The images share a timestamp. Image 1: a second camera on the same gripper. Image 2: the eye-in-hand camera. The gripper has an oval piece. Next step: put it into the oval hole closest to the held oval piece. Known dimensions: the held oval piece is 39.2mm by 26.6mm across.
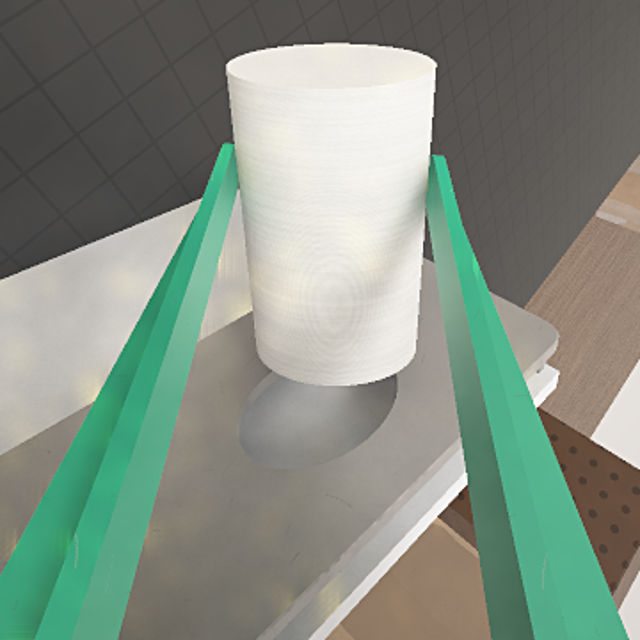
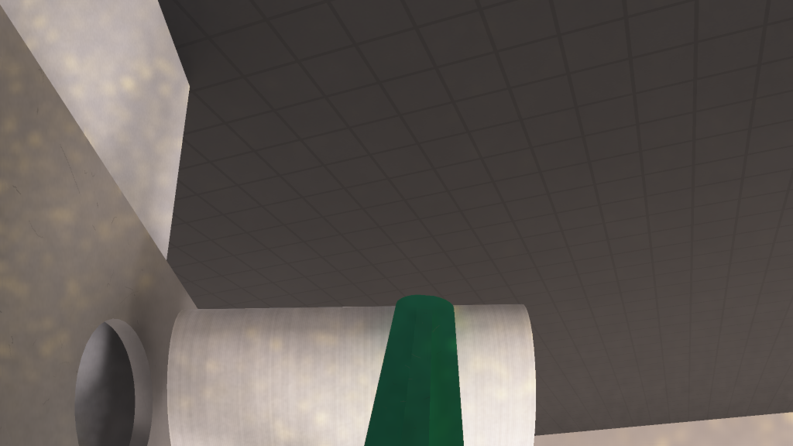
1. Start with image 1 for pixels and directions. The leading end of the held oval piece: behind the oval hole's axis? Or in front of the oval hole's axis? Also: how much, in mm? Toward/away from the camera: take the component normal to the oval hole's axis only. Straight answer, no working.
Behind, 7.3 mm

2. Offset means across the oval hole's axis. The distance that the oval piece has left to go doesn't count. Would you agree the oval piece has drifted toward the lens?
No

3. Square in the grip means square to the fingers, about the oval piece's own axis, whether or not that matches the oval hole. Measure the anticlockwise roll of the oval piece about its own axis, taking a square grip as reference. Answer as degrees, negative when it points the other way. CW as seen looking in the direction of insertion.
-0.1

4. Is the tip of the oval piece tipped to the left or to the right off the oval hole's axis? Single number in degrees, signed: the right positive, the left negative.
+0.5

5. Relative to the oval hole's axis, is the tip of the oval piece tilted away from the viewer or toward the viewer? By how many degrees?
Away, 1.0°

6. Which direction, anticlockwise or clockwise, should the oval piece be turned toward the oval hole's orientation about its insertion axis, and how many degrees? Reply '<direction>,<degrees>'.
anticlockwise,45.6

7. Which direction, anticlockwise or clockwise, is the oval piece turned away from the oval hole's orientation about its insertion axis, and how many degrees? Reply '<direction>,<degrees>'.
clockwise,45.6

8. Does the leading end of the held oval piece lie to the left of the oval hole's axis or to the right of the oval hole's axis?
Right

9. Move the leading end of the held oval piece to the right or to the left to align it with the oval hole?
Left
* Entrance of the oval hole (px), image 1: [320, 400]
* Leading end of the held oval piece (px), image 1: [336, 344]
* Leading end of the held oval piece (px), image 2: [187, 398]
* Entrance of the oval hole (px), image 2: [119, 403]
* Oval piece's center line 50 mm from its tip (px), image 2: [423, 393]
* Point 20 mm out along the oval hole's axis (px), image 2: [221, 401]
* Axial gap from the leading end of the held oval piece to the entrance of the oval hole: 11.3 mm
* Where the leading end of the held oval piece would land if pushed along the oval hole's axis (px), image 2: [133, 399]
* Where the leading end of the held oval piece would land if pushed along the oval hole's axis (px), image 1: [336, 377]
